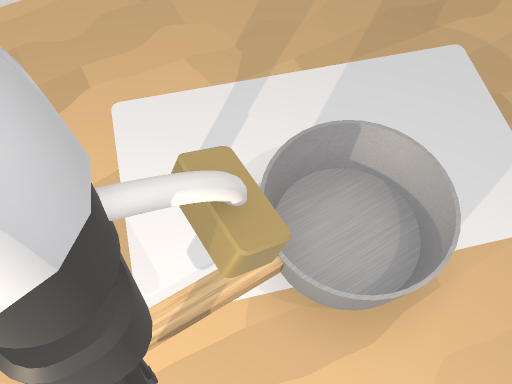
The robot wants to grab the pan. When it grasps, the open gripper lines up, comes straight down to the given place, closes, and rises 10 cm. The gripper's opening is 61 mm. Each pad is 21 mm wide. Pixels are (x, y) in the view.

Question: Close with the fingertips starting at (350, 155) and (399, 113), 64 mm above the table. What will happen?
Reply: The fingers miss it, and close on air.
